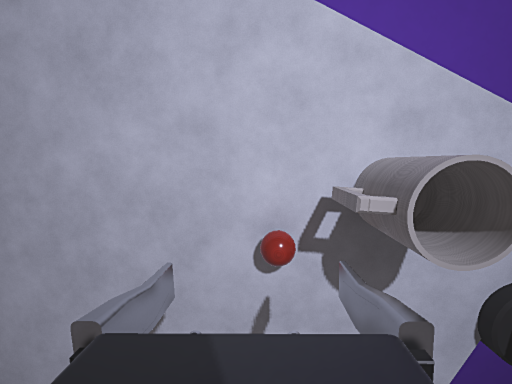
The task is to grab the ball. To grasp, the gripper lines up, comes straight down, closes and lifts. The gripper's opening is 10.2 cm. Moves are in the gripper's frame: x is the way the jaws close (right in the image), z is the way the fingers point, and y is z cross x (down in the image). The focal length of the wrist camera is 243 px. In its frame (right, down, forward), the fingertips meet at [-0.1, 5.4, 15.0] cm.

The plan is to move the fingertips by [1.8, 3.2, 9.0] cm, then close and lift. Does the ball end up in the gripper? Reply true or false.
false
